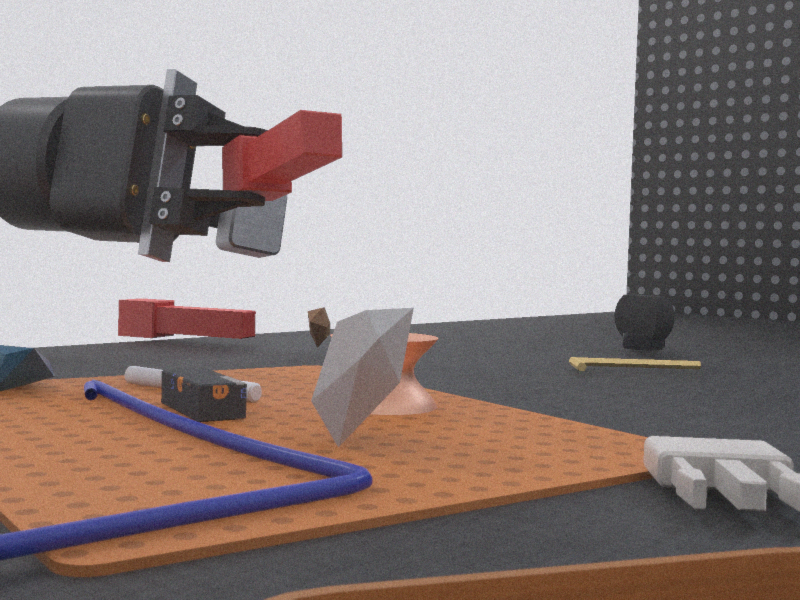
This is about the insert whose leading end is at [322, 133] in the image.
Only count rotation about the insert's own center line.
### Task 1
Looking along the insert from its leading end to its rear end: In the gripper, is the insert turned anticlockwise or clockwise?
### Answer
Anticlockwise
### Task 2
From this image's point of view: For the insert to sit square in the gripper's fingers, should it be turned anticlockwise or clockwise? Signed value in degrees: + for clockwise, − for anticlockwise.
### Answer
9.2
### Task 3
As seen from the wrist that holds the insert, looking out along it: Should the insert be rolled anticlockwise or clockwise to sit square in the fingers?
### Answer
Anticlockwise
